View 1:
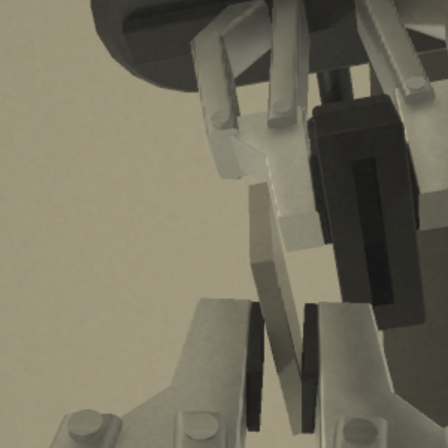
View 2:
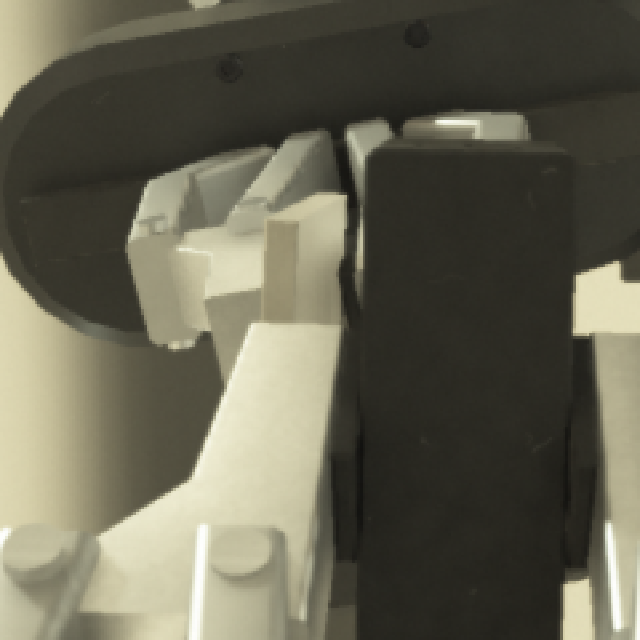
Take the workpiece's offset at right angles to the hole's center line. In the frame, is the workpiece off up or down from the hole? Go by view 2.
down
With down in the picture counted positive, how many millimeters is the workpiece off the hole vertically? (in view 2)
1.8 mm
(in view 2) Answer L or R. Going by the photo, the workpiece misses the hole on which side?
L
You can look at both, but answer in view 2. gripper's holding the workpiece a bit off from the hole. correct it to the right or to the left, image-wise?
to the right
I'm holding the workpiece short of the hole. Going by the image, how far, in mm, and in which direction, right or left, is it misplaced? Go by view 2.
20.6 mm, left
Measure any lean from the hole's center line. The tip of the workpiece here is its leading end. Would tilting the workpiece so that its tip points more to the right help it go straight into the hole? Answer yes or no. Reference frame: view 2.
yes
